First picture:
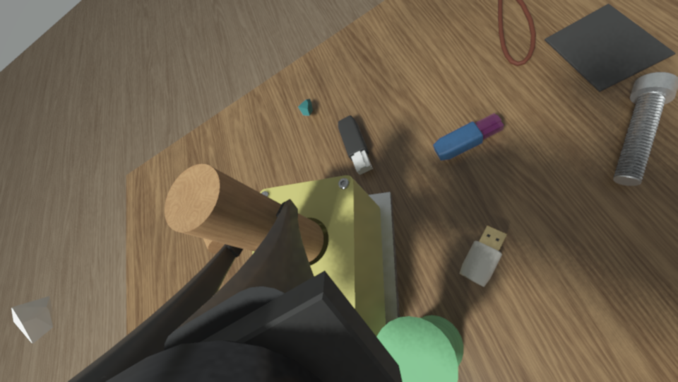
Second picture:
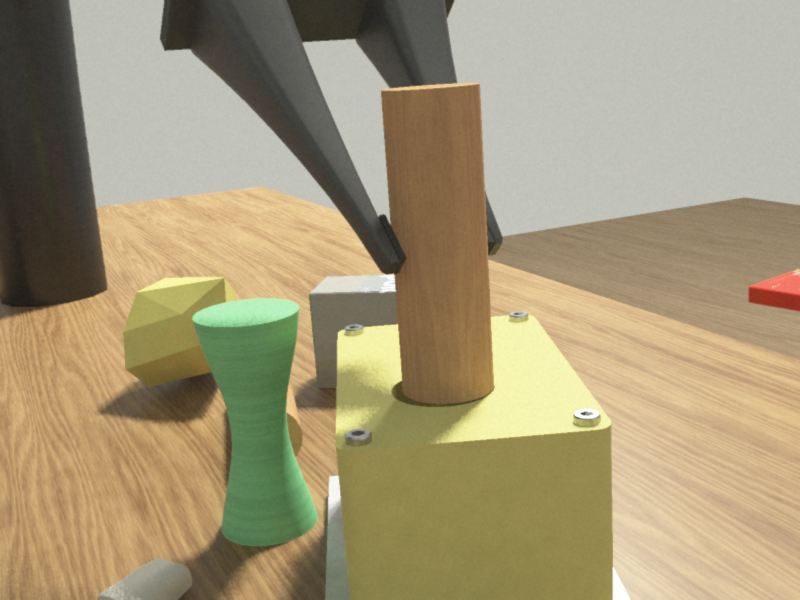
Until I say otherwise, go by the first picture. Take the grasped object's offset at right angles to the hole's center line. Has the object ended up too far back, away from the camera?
Yes
